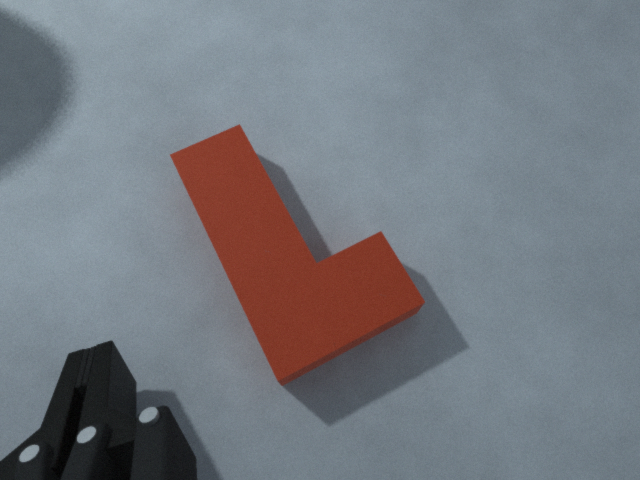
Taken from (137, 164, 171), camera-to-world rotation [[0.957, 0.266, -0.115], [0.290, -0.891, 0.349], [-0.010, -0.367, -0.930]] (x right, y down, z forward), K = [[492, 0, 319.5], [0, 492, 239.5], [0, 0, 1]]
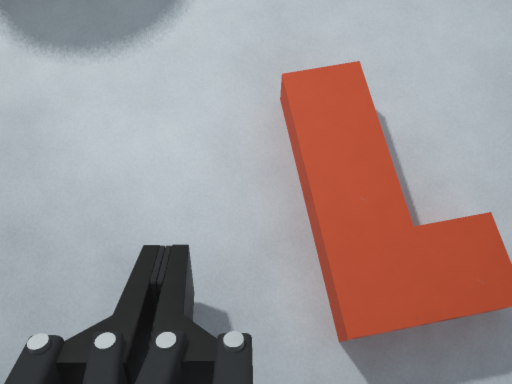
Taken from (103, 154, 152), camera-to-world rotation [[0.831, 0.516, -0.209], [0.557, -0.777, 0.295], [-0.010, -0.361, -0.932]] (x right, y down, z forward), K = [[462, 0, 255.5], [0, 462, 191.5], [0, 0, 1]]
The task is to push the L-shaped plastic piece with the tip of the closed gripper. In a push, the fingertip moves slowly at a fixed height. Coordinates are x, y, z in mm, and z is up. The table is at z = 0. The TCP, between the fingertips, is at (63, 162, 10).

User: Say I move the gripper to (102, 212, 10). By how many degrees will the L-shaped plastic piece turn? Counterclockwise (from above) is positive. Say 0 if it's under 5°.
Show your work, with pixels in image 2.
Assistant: The push goes from (169, 270) to (359, 209).
In image 2, it goes mostly right.
The center of mass is at (371, 208).
The push's line passes through the center of mass.
Pushing right, through the center of mass, slides it with almost no turn.
Answer: 0

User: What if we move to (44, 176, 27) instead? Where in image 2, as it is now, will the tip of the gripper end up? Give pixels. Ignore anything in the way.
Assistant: (134, 183)
